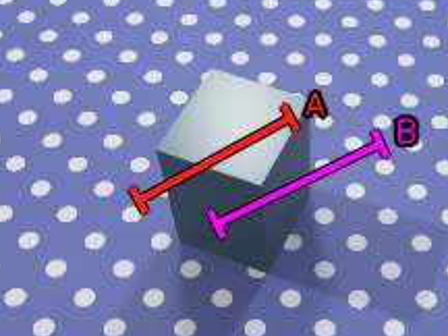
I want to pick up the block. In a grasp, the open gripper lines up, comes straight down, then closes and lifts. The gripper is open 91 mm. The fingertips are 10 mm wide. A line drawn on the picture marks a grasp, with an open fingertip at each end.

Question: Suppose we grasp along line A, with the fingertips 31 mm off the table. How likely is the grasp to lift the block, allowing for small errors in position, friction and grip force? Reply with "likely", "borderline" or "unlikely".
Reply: unlikely
